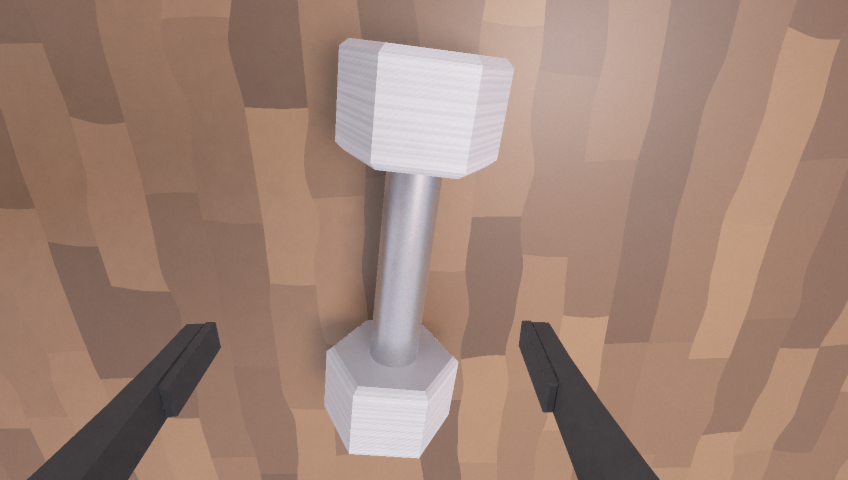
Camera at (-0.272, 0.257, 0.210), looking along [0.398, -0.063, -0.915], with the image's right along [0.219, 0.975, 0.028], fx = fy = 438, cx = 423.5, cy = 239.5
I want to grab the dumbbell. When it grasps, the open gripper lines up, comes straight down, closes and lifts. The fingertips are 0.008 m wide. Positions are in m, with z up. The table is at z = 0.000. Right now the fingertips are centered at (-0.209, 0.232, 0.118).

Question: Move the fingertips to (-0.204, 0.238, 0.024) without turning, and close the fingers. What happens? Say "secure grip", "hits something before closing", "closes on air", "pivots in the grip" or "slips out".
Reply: pivots in the grip

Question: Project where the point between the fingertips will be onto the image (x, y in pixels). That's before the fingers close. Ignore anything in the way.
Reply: (404, 217)

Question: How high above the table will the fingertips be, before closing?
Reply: 0.024 m

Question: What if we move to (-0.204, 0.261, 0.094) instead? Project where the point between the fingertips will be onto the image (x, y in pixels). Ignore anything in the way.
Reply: (474, 284)

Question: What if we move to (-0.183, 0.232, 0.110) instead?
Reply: (397, 390)

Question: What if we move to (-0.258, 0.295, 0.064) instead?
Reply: (536, 66)

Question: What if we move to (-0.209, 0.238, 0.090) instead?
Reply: (397, 276)

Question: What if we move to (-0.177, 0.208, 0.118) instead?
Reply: (320, 442)

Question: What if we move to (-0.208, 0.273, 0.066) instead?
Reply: (495, 228)

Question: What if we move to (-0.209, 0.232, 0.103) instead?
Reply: (375, 302)

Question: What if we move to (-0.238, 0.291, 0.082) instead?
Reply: (547, 143)
